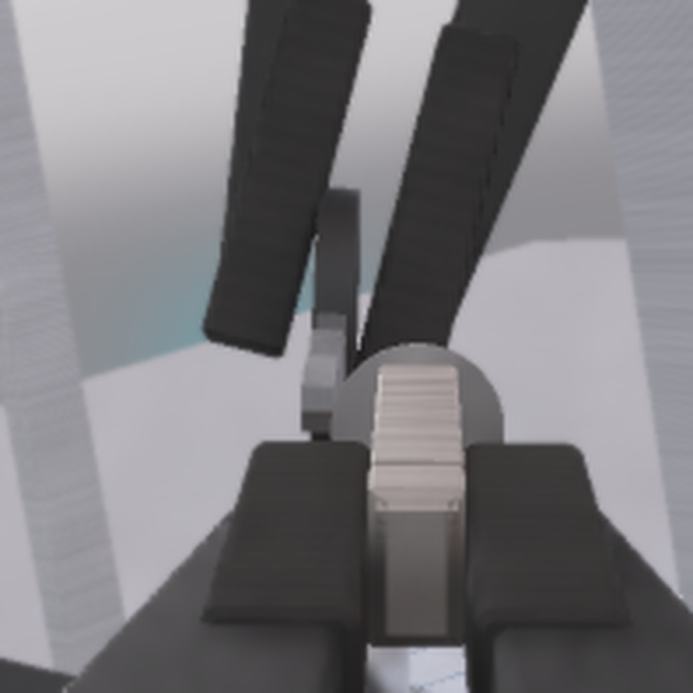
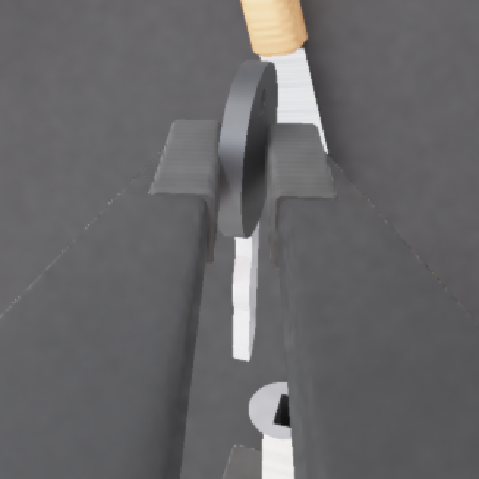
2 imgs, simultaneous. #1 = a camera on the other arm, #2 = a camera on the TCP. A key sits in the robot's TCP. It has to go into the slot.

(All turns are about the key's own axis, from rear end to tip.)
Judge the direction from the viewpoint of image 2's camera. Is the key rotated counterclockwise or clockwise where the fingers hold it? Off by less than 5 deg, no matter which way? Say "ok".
clockwise
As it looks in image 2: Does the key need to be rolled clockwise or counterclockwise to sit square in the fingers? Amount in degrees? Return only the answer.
counterclockwise, 12 deg
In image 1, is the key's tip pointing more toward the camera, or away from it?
toward
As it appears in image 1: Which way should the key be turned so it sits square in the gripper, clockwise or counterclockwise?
clockwise
